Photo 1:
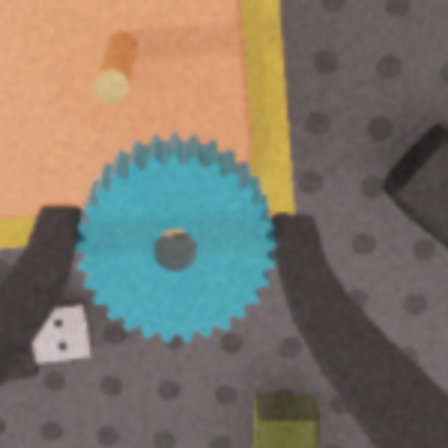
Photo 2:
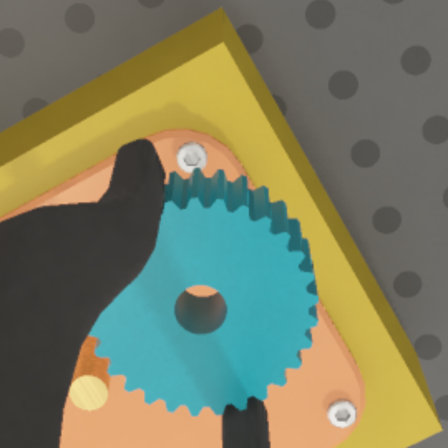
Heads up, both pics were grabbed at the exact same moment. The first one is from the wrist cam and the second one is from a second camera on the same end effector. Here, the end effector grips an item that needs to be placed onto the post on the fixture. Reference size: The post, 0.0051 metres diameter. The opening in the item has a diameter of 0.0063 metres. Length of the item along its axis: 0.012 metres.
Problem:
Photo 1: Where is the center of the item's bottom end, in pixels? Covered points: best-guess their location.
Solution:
[176, 221]
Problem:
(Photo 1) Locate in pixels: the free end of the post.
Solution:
[111, 87]
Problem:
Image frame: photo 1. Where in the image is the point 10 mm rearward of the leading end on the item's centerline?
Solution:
[175, 244]
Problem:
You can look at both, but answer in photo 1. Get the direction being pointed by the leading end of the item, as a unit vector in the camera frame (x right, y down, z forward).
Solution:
[0.03, -0.31, 0.95]
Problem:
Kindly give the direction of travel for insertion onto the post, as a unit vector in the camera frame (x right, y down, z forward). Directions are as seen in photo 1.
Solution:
[0.03, -0.32, 0.95]
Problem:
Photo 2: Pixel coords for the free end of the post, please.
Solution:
[88, 393]
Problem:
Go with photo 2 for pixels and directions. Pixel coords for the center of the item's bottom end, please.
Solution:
[202, 273]
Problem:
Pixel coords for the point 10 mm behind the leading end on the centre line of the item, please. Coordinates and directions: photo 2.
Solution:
[201, 302]
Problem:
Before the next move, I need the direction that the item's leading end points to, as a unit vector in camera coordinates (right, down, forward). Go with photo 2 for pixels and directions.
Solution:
[0.05, -0.33, 0.94]
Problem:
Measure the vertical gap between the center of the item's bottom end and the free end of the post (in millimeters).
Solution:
0.3 mm
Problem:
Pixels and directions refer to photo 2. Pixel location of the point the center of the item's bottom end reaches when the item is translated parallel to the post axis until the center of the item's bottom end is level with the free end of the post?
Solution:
[202, 272]
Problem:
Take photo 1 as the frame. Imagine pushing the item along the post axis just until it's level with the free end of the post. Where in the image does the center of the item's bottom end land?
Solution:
[176, 220]
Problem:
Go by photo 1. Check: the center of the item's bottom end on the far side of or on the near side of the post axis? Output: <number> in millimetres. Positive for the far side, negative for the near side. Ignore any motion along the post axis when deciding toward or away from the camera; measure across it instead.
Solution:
19.3
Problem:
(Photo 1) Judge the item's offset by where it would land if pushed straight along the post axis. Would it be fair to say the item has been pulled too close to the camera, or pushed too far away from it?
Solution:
pushed
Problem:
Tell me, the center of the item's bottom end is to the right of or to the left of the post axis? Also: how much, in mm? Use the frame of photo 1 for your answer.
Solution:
right, 12.1 mm
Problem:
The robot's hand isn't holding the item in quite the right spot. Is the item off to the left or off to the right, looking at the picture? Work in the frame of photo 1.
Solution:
It's off to the right.
